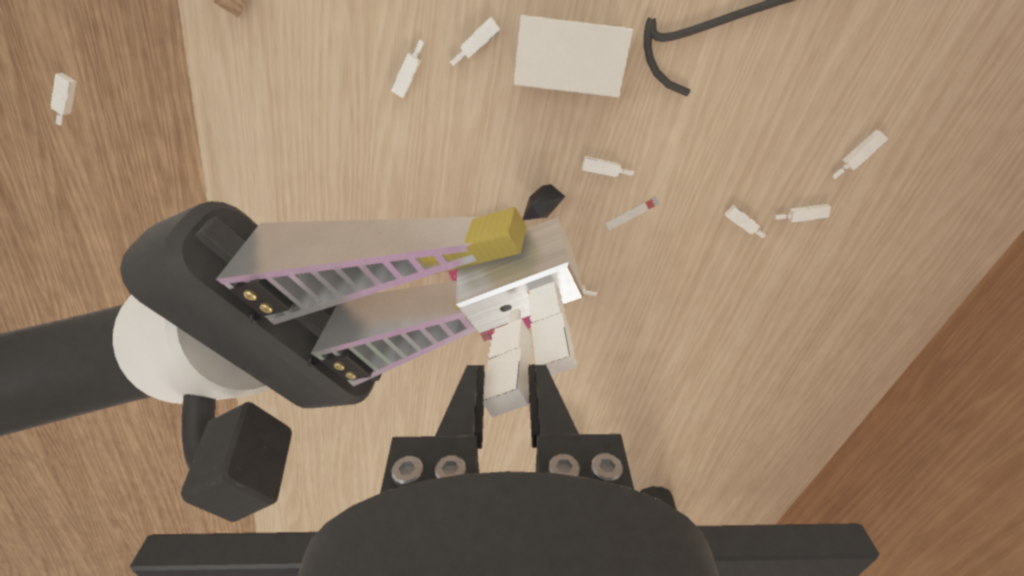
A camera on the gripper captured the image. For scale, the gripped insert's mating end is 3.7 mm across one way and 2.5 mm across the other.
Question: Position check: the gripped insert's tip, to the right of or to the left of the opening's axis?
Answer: Right
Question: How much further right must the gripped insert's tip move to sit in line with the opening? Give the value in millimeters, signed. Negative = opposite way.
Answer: -3
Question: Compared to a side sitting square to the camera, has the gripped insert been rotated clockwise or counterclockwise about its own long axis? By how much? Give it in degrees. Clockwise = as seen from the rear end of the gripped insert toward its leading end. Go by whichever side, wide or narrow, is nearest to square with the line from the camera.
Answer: Hard to tell from this view: somewhere between 25.0 deg counterclockwise and 55.0 deg counterclockwise. A closer look or another angle would help.
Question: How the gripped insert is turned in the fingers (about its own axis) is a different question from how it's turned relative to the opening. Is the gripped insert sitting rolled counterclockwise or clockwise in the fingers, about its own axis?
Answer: Counterclockwise
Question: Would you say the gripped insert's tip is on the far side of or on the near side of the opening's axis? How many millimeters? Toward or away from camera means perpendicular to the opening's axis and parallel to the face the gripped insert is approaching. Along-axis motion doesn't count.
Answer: Near side, 3 mm
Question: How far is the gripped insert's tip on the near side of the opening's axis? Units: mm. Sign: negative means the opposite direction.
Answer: 3
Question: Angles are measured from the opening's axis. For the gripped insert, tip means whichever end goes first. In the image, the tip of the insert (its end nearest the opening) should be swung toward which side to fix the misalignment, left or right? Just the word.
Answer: left
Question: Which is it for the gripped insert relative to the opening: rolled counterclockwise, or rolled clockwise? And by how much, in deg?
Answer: Can't tell exactly from this view: somewhere between 4.0 deg clockwise and 26.0 deg counterclockwise. I'd look again from closer, or from another side.
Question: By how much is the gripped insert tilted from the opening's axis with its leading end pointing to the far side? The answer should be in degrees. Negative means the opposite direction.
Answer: 14.5
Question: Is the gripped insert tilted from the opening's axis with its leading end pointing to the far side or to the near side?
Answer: Far side
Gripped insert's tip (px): (515, 312)
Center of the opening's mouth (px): (505, 308)
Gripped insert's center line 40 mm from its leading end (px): (504, 399)
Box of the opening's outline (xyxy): [499, 304, 512, 312]
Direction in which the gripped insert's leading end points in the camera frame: [0.07, -0.49, 0.87]
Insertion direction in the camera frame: [-0.06, -0.69, 0.72]
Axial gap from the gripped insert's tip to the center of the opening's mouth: 5 mm
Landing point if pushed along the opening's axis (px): (514, 301)
